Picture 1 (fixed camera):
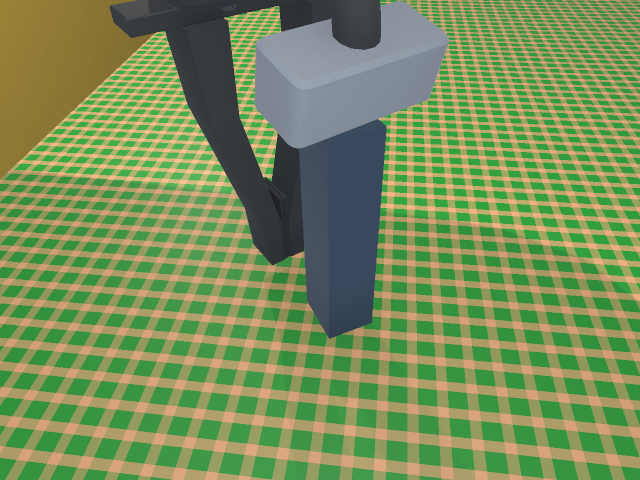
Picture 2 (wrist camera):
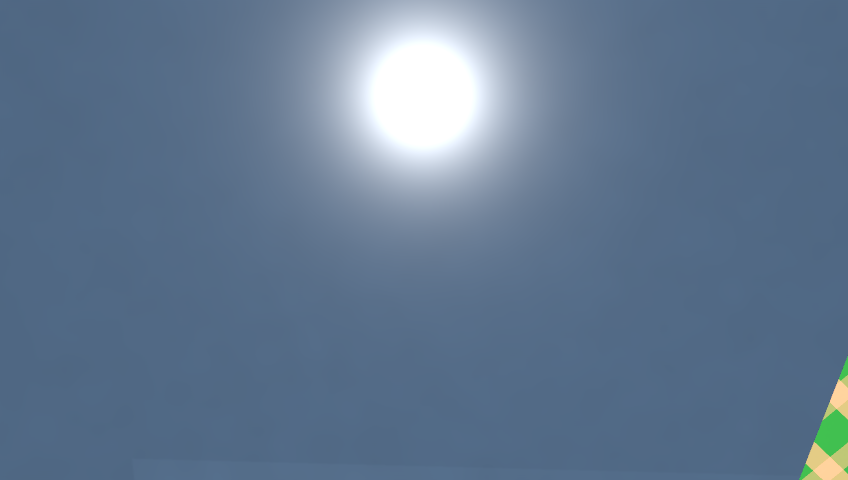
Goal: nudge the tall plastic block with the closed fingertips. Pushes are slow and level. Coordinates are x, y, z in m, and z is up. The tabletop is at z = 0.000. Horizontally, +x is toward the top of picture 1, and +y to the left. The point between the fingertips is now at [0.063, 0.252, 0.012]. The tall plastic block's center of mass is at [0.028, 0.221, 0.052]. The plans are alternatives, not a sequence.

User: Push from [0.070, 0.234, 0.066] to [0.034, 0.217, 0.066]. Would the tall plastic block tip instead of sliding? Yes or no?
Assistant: Yes

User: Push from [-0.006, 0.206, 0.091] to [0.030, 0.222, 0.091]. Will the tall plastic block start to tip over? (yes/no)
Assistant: yes

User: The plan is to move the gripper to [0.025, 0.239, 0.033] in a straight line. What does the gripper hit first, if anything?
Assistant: The tall plastic block

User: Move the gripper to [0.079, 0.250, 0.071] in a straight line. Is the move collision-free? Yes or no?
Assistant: Yes
